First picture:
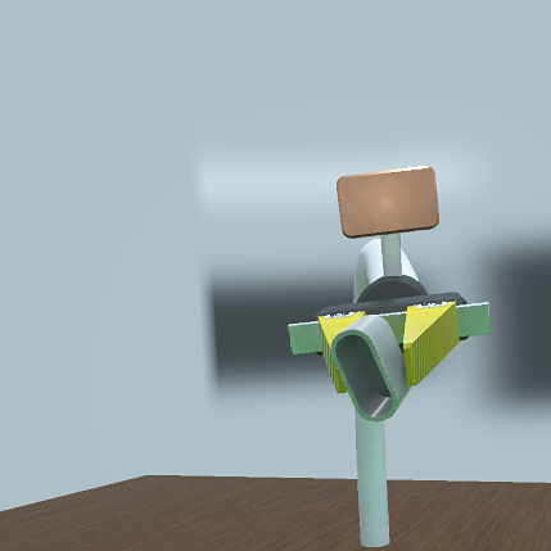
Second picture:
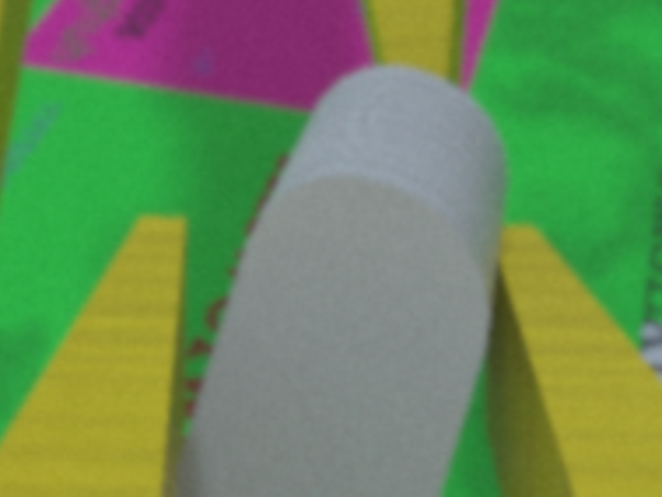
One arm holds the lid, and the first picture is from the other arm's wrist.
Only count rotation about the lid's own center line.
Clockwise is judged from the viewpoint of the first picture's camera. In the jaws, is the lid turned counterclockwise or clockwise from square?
Counterclockwise
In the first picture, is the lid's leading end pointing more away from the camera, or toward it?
Toward
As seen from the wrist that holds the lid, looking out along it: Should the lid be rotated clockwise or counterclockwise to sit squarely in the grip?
Counterclockwise
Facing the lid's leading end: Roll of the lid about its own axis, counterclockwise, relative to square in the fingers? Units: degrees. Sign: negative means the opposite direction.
+17
